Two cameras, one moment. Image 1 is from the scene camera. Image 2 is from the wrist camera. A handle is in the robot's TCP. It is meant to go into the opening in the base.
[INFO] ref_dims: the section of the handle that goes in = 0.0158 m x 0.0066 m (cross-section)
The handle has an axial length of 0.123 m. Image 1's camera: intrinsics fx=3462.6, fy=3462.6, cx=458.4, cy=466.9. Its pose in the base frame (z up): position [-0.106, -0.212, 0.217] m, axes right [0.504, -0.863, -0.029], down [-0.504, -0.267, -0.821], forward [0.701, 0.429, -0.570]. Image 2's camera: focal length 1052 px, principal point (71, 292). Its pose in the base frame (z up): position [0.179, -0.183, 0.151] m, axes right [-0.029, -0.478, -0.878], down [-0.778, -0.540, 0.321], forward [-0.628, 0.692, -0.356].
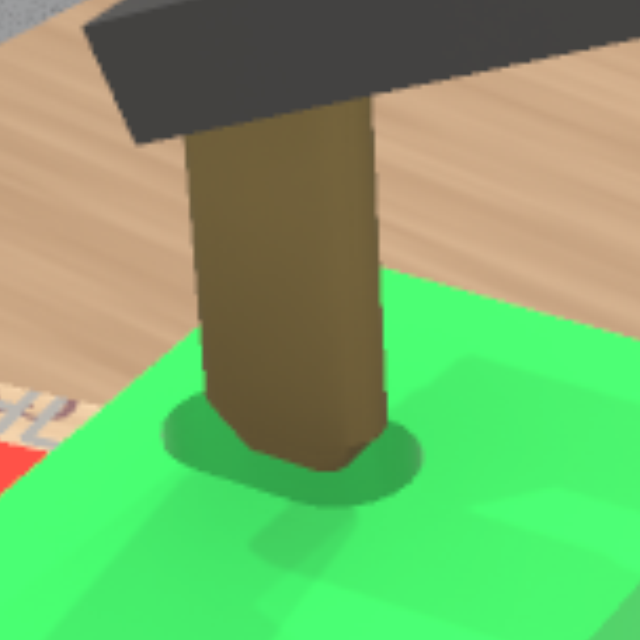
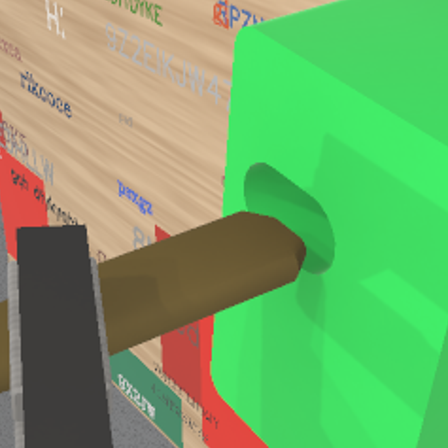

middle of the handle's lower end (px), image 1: (298, 448)
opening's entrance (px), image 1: (291, 443)
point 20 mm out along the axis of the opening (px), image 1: (276, 230)
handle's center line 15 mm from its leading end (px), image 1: (288, 289)
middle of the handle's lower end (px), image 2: (286, 237)
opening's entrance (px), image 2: (287, 217)
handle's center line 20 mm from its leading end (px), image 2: (177, 279)
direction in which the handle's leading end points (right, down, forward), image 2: [0.87, -0.33, 0.36]
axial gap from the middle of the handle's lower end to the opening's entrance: 1 mm
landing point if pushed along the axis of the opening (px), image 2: (294, 235)
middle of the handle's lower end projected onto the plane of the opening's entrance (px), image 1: (299, 463)
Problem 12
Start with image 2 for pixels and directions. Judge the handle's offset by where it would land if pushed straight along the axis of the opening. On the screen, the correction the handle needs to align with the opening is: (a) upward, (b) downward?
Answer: (a) upward
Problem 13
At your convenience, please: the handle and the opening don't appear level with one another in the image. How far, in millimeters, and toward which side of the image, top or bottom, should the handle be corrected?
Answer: Toward the top, 3 mm
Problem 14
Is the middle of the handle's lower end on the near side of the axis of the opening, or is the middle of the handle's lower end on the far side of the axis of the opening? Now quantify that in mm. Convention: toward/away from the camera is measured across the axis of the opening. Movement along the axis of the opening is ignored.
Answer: 0 mm
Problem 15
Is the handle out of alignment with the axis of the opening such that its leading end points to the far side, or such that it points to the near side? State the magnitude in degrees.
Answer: 0°
